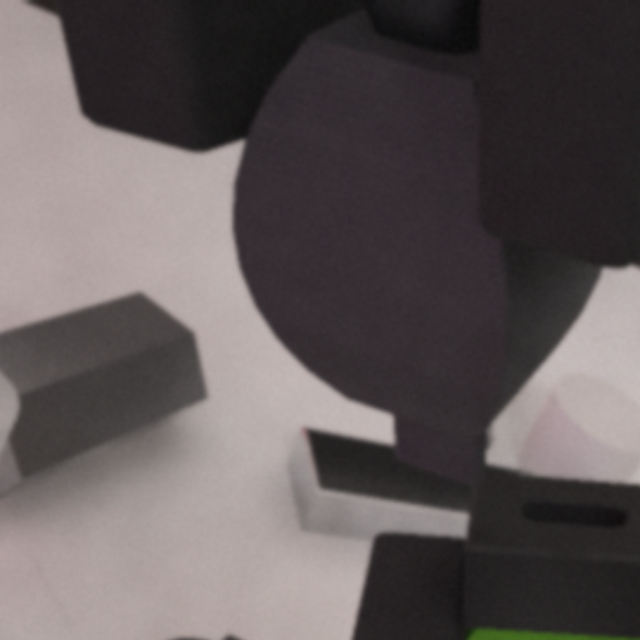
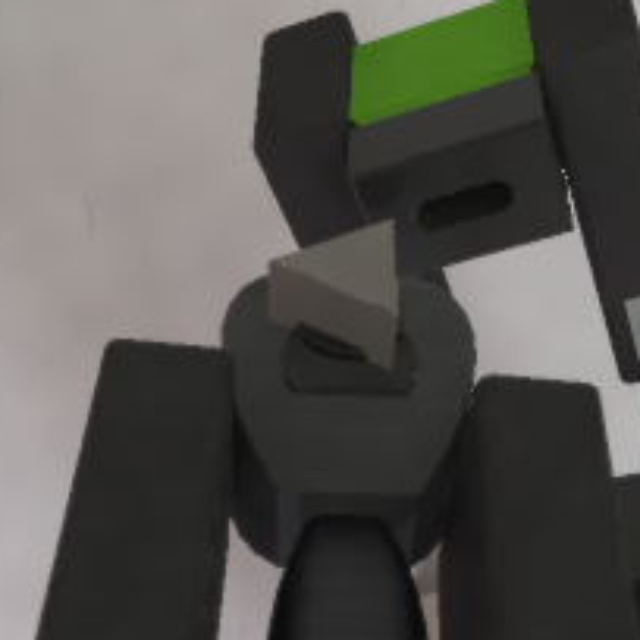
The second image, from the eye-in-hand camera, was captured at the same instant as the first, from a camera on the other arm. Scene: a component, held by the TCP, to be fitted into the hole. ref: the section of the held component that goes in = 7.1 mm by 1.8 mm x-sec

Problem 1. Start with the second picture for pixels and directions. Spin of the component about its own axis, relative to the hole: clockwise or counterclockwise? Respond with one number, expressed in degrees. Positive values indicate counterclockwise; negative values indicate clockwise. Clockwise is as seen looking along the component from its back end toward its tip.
-23

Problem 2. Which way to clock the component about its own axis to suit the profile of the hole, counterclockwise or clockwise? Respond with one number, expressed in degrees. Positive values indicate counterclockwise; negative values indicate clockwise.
23

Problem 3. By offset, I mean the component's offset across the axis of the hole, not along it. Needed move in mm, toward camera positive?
3 mm

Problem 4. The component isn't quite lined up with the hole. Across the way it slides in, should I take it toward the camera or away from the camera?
toward

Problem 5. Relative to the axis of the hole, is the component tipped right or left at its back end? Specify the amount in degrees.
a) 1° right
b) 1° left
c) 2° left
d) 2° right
d

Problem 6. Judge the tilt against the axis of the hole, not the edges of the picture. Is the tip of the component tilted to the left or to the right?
The tip is tilted to the left.

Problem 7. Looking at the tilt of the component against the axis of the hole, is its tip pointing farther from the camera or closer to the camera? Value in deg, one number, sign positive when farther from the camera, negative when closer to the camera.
-6

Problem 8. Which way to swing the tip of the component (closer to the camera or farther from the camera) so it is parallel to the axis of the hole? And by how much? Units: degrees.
Farther, 6°

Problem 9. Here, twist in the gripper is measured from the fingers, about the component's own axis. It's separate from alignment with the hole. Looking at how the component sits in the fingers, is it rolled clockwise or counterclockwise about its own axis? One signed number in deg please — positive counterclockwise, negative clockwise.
2
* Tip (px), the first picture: (440, 466)
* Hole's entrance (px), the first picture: (574, 513)
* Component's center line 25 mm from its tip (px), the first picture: (431, 92)
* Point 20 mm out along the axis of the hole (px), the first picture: (601, 242)
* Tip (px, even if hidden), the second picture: (341, 259)
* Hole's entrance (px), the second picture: (463, 206)
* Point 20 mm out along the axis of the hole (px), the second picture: (473, 365)
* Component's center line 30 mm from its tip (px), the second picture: (346, 559)
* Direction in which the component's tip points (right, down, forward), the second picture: [-0.04, -0.81, 0.59]
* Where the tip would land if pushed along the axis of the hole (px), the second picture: (342, 238)
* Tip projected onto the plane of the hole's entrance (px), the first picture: (440, 501)
